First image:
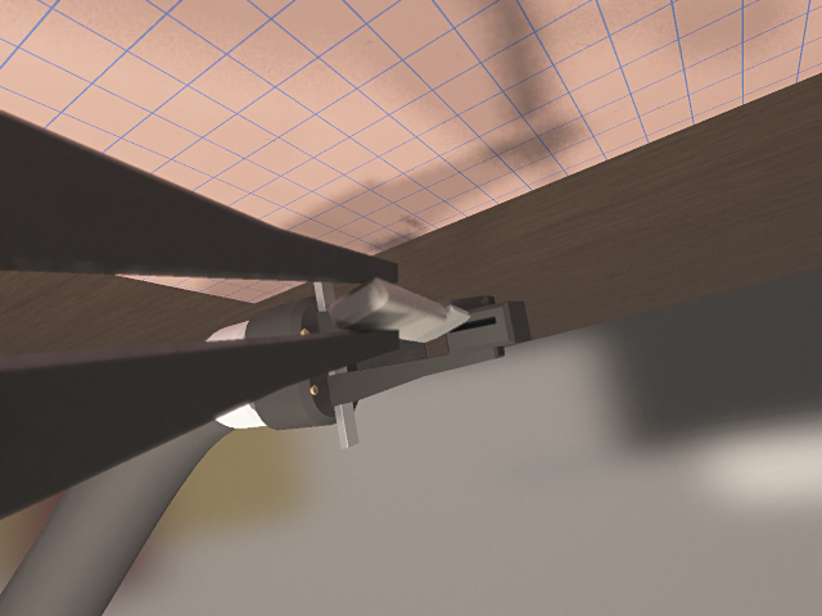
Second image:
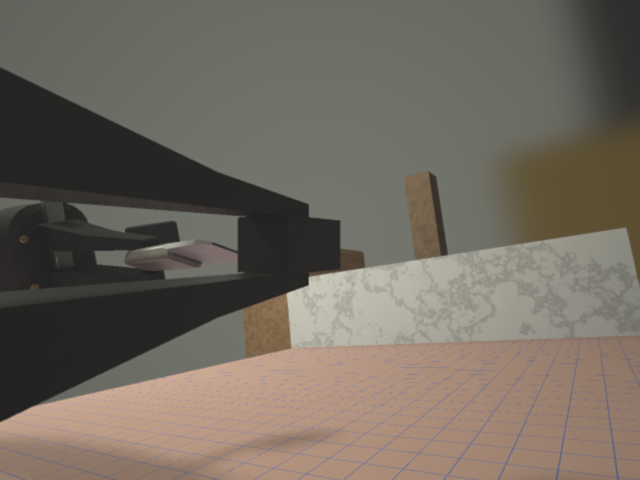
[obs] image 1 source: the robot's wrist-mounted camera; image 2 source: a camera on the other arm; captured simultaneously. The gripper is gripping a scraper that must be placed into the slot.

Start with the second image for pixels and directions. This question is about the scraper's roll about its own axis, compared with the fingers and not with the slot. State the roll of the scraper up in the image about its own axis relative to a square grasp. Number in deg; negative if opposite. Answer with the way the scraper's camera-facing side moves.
29

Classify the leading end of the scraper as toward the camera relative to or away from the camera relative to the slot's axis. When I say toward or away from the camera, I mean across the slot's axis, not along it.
toward

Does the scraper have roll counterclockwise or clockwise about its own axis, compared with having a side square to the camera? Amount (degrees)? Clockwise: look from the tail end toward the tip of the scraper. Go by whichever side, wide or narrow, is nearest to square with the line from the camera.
counterclockwise, 25°

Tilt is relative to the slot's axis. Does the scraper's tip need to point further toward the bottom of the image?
Yes

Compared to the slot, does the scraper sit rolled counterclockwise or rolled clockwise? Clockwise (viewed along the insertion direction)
counterclockwise

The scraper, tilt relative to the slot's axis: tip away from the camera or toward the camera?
toward

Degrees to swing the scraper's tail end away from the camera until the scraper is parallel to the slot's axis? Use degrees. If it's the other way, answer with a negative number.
-14

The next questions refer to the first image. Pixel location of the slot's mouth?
[471, 324]

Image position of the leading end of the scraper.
[450, 328]

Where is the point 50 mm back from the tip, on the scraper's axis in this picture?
[415, 319]

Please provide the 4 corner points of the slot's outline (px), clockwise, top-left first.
[448, 325], [495, 316], [496, 323], [449, 333]

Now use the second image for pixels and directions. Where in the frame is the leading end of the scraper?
[229, 249]

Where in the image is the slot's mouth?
[262, 250]

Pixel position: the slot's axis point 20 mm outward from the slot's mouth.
[227, 250]

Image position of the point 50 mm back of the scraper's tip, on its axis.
[177, 256]

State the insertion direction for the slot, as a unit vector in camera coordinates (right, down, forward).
[0.84, 0.00, -0.54]

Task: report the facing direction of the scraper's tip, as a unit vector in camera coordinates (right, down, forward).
[0.69, -0.08, -0.72]

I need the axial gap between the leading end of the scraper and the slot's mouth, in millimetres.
15.0 mm

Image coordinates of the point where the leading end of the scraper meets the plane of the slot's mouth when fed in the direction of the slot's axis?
[256, 249]

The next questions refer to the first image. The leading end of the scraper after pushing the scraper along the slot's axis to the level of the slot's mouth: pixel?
[464, 327]
